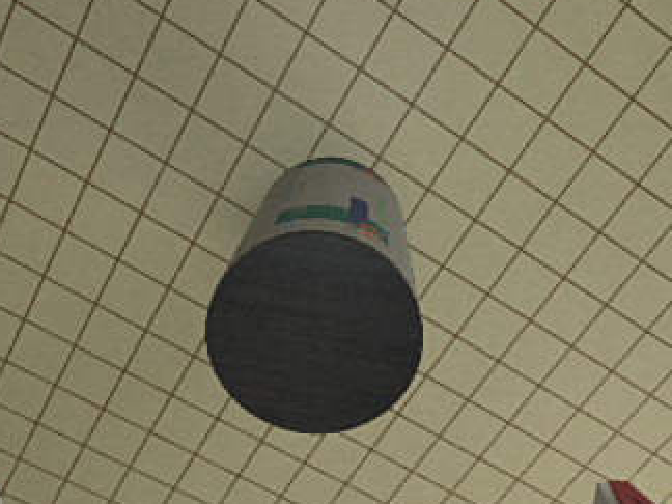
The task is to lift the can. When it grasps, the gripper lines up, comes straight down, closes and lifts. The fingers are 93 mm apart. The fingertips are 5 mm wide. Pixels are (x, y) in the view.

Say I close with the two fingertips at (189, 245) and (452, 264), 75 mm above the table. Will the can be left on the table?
No
